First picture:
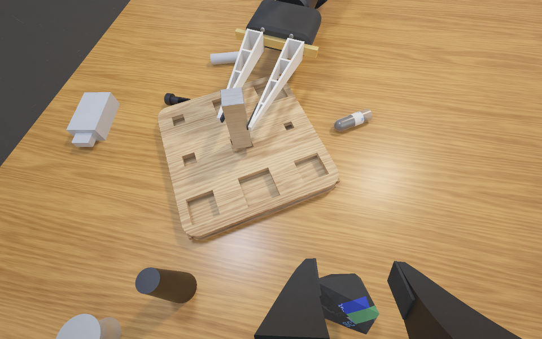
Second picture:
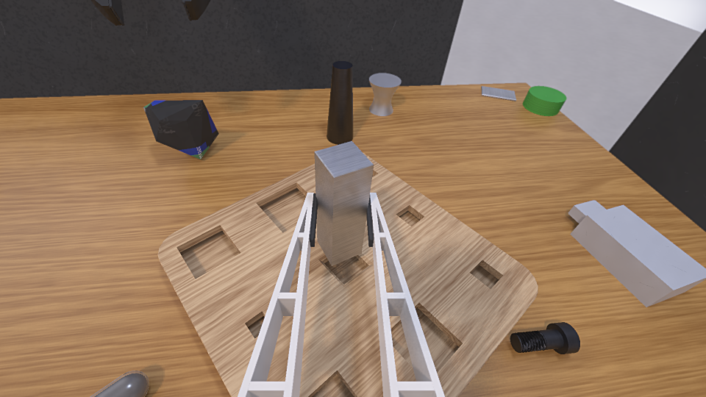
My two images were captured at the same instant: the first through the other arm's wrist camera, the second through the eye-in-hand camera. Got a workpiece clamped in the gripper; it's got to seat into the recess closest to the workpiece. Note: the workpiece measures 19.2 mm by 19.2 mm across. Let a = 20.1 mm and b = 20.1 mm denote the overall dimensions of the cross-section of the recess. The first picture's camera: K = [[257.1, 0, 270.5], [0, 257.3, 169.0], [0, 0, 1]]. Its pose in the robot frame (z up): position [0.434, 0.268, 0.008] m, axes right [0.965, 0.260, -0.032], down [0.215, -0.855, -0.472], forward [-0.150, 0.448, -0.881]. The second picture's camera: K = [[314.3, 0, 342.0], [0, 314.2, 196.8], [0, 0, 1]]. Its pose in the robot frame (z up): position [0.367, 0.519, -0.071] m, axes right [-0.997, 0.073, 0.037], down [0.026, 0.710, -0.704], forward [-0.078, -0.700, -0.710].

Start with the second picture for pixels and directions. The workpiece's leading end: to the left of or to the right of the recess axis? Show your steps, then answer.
Leading end at x=339, y=247, recess at x=345, y=261
Gap along the axis ≈ 9.8 mm
Pushed straight in, it lands at x=338, y=257
Its miss has a component of 7.5 px to the left
Scale that way ≈ 1.66 px/mm
Offset = 7.5 / 1.66 = 4.5 mm
So: left

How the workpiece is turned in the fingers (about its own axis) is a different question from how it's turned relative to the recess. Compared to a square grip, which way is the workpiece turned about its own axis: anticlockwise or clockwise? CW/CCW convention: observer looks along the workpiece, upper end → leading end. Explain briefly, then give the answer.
Across its leading end, its midline runs from x=324, y=253 to x=352, y=241
Square in the fingers, that would run from x=323, y=247 to x=354, y=247
So it's rolled about 28° anticlockwise
So: anticlockwise

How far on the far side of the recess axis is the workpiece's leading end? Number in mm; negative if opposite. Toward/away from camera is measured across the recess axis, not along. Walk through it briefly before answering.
The second picture: leading end at x=339, y=247, recess at x=345, y=261
The first picture: leading end at x=241, y=140, recess at x=240, y=142
Let g be the gap along the axis, d the offset away from the second picture's camera, and s the offset to the right in the second picture
s ≈ -4.5 mm
In the second picture it looks 7.8 mm out along the axis: 0.55 g + 0.84 d + 0.02 s = 7.8
In the first picture it looks 1.5 mm out along the axis: 0.58 g - 0.65 d + 0.49 s = 1.5
Solving: g = 9.8 mm, d = 3.0 mm
So: +3.0

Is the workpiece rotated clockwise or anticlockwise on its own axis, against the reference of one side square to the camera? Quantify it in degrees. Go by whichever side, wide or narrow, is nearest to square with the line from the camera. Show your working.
Across its leading end, its midline runs from x=324, y=253 to x=352, y=241
Square to the camera, that would run from x=323, y=246 to x=354, y=248
So it's rolled about 30° anticlockwise
So: anticlockwise, 30 deg

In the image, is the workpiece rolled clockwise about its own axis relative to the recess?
yes

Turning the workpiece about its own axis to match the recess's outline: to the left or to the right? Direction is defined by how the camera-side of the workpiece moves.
right
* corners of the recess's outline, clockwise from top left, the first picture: x=229, y=138, x=246, y=132, x=251, y=146, x=234, y=152
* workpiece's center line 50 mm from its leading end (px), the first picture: x=234, y=109
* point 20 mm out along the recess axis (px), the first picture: x=238, y=131
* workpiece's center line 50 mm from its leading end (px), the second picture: x=342, y=184
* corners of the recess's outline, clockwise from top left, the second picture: x=322, y=259, x=347, y=242, x=369, y=263, x=344, y=283
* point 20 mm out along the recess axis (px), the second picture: x=347, y=241
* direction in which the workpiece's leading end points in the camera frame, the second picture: [-0.04, 0.70, 0.71]
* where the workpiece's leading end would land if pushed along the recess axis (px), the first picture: x=243, y=145
